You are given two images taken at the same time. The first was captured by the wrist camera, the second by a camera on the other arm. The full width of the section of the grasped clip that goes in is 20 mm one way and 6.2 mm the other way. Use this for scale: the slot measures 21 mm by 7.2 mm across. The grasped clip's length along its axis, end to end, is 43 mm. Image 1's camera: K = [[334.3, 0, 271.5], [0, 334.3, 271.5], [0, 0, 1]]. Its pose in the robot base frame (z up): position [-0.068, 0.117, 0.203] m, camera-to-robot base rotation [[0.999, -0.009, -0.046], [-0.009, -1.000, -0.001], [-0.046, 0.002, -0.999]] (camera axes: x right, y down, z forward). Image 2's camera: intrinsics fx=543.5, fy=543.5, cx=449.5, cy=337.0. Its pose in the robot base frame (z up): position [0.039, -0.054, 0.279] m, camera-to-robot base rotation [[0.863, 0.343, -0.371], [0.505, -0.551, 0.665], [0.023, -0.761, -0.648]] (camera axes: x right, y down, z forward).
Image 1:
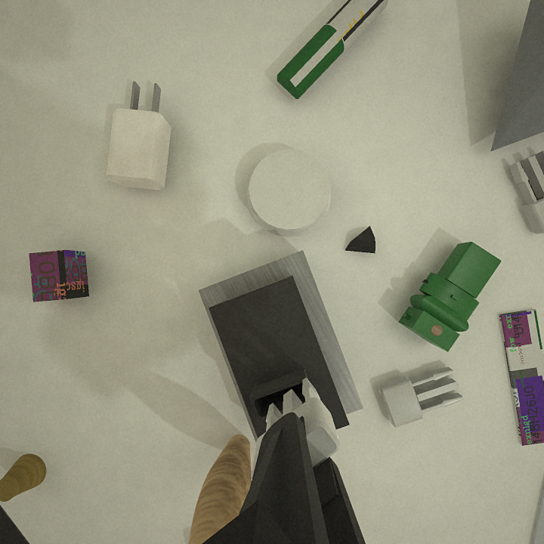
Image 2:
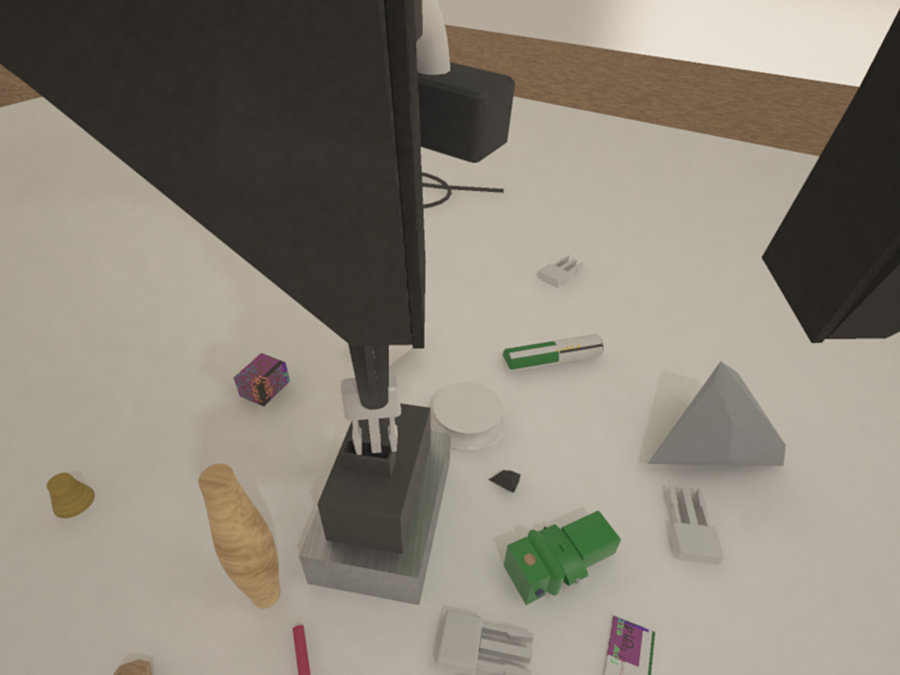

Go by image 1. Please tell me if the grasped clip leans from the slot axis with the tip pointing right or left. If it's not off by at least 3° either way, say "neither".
neither
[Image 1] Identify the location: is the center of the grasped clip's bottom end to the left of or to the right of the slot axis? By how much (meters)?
0.0041 m right
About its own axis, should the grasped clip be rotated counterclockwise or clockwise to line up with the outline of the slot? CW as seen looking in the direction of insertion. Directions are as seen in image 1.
clockwise
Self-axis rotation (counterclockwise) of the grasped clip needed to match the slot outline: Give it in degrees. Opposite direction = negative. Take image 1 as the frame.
-17.0
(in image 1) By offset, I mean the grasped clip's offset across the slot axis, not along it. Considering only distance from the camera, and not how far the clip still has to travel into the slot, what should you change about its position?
Move it farther from the camera
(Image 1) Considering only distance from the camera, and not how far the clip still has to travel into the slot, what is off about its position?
It is too close to the camera
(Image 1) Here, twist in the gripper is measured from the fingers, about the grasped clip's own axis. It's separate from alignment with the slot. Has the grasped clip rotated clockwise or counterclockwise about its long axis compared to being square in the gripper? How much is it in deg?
1.0° clockwise
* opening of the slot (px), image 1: (281, 400)
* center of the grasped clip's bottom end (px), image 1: (292, 398)
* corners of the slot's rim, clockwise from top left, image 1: (253, 400), (303, 382), (310, 399), (259, 418)
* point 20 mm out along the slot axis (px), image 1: (280, 423)
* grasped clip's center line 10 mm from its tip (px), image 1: (292, 408)
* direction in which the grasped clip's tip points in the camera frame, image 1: [0.05, 0.00, 1.00]
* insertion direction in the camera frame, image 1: [0.05, 0.00, 1.00]
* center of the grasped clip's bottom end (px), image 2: (376, 447)
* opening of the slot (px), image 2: (367, 449)
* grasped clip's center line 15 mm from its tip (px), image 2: (374, 426)
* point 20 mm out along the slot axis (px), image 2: (364, 421)
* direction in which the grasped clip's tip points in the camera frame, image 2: [-0.02, 0.76, 0.65]
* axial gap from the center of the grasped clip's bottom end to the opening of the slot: 0.0022 m
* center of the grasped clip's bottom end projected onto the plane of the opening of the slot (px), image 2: (376, 450)
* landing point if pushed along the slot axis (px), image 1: (292, 395)
